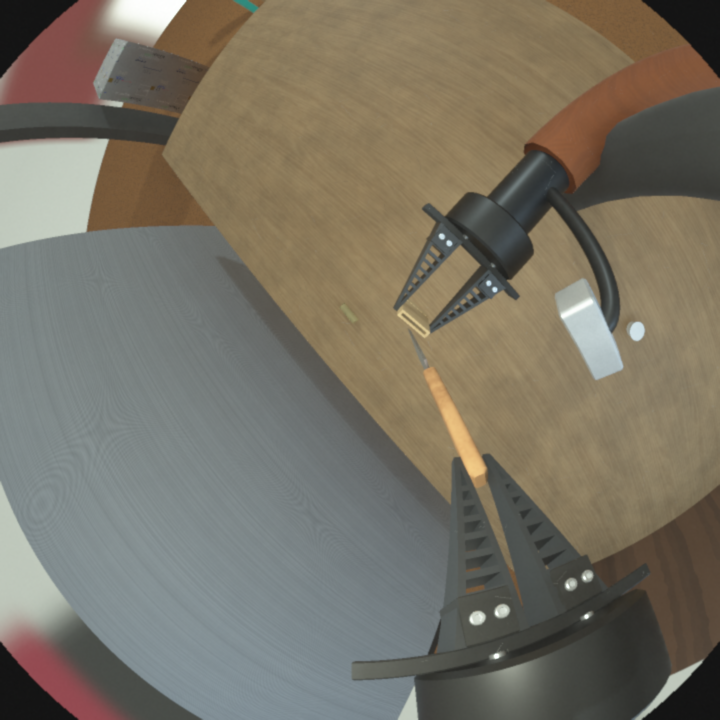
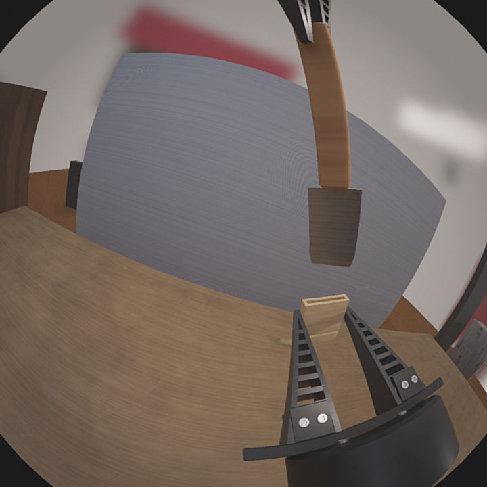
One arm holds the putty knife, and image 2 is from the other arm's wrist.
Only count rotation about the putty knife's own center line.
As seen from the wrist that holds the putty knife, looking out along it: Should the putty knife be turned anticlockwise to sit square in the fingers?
No
